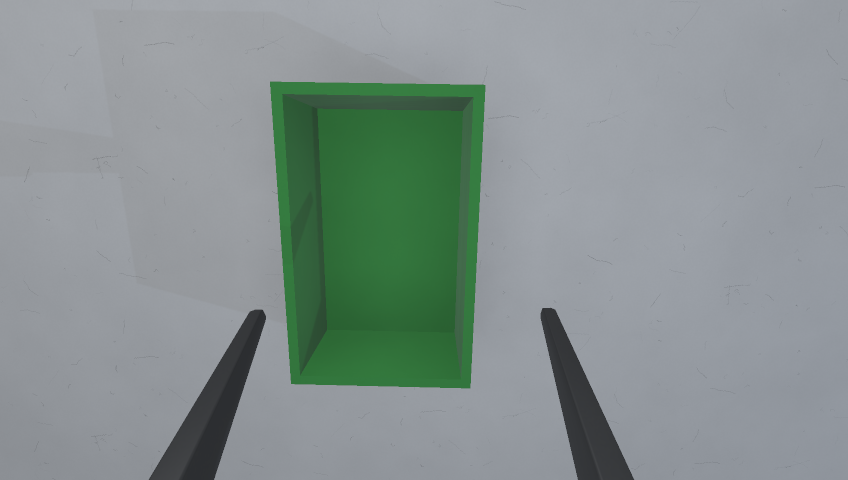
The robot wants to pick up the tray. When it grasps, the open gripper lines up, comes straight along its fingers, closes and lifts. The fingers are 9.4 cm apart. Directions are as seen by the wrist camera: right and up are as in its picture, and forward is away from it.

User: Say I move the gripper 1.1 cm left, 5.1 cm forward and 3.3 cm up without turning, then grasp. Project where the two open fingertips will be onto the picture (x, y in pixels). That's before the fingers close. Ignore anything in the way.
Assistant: [287, 224] and [484, 222]

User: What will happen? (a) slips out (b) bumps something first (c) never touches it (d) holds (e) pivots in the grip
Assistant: d

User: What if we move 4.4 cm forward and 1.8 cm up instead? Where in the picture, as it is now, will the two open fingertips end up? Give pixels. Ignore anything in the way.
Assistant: [305, 255] and [511, 253]

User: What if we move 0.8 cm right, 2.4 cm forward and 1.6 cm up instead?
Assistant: [309, 262] and [542, 260]

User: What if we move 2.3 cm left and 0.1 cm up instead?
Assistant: [196, 311] and [471, 309]

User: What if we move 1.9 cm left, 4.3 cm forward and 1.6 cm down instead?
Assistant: [262, 330] and [468, 329]

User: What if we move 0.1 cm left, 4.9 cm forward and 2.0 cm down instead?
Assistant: [305, 334] and [505, 333]

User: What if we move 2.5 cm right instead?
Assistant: [337, 313] and [613, 311]

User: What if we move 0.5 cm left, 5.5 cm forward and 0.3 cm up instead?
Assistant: [303, 284] and [496, 282]
